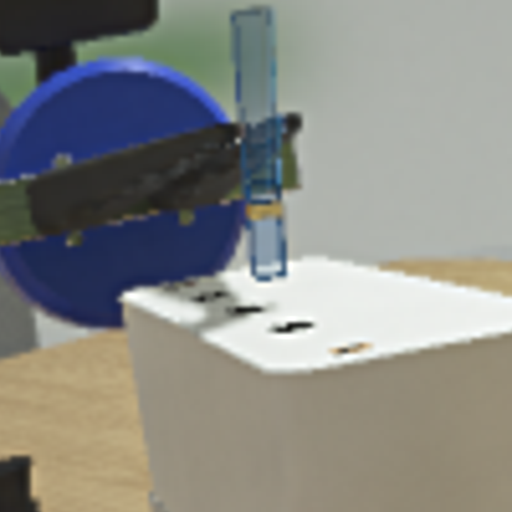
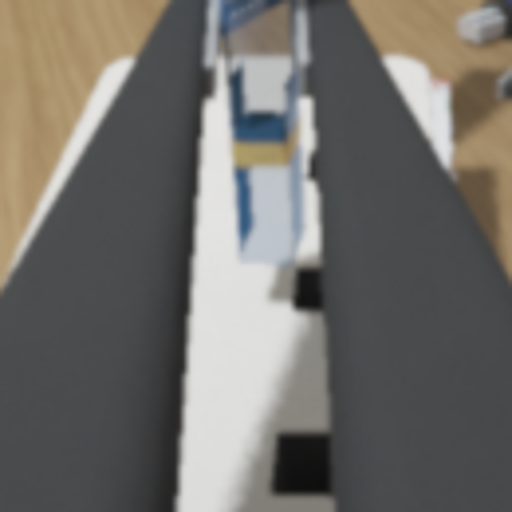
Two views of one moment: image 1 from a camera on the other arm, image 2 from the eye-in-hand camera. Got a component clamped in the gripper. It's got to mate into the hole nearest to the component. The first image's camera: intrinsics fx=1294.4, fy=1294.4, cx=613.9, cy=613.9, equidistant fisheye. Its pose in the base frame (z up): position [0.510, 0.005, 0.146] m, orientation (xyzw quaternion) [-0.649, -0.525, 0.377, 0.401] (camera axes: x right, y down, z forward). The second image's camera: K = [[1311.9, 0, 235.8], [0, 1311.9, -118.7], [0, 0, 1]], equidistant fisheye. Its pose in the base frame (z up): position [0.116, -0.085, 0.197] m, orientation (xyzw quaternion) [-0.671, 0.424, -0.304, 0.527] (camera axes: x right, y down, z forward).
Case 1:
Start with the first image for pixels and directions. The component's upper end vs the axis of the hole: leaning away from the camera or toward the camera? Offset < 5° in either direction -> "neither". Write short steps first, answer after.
If it were straight, the component would be seen about 83° from end-on
It's seen about 81° from end-on
Its upper end leans 83 - 81 = 2° toward the camera, so its tip points away from the camera
So: neither
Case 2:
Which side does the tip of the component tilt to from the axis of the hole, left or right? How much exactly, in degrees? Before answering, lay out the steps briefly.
Tip at (269,276)
50 mm back along its center line: (253,38)
If it were straight, that would be at (242,39)
The difference has a component of 10.4 px right
At about 4.94 px/mm, that's 10.4 / 4.94 = 2.1 mm
Its upper end leans asin(2.1 / 50) = 2° that way, so its tip points left
So: Left, 2°
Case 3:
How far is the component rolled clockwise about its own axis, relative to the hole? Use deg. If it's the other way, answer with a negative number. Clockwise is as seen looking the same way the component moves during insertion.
7
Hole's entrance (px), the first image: (245,310)
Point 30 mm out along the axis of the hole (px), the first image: (227,167)
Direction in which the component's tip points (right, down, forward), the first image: [0.01, 0.91, 0.42]
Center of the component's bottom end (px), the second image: (273,247)
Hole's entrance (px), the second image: (323,289)
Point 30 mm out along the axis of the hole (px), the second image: (320,65)
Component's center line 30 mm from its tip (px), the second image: (259,11)
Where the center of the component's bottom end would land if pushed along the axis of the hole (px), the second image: (274,288)
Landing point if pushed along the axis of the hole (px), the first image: (273,305)
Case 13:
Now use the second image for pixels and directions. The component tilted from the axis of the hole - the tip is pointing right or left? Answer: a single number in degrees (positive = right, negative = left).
1
